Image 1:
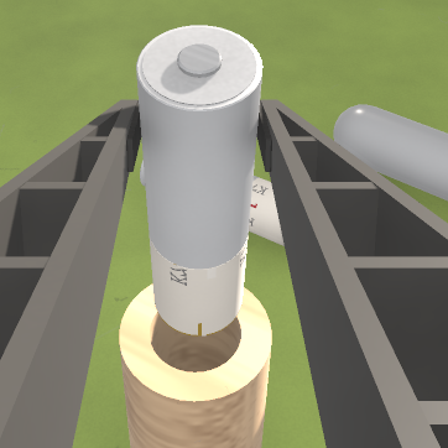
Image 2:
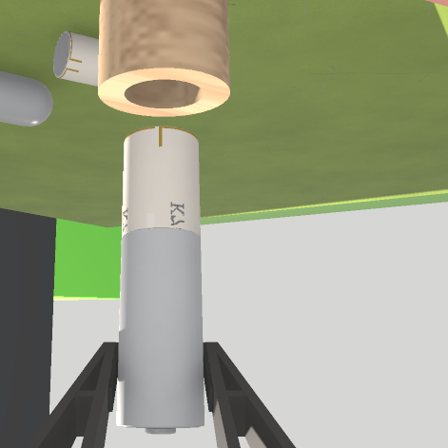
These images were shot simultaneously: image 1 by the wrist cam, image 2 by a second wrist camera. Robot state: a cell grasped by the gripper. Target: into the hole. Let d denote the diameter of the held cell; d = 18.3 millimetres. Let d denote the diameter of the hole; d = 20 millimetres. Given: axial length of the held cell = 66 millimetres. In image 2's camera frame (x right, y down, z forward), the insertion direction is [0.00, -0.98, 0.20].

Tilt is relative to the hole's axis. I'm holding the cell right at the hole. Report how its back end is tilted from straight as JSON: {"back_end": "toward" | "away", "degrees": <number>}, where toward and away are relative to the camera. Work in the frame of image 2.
{"back_end": "toward", "degrees": 9}

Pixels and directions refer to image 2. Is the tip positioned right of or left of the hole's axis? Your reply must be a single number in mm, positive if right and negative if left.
-0.6

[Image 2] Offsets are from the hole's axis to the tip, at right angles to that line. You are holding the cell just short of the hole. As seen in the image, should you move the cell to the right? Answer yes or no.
Yes
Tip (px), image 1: (198, 296)
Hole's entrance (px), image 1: (195, 331)
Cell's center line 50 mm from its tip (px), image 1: (199, 133)
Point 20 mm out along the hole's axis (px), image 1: (195, 270)
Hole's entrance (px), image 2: (164, 95)
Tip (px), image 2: (161, 141)
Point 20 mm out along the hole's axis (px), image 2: (164, 172)
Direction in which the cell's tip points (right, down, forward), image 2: [0.00, -0.94, 0.35]
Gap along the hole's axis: 12.2 mm
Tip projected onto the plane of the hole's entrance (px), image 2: (161, 94)
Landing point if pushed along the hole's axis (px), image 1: (198, 332)

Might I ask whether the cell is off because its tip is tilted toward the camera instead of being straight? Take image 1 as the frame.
No
